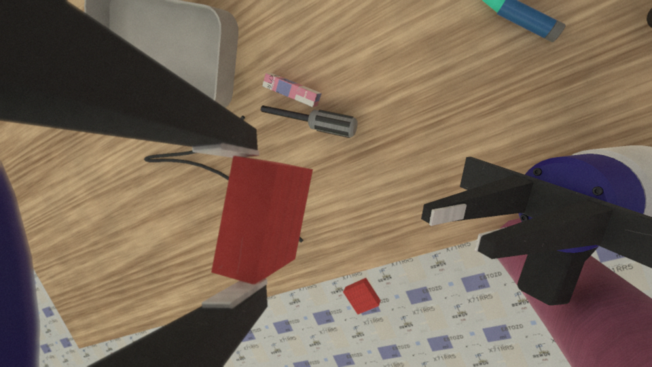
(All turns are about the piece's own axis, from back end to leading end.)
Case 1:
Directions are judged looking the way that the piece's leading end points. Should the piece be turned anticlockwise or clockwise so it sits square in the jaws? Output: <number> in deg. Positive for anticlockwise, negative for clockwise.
15
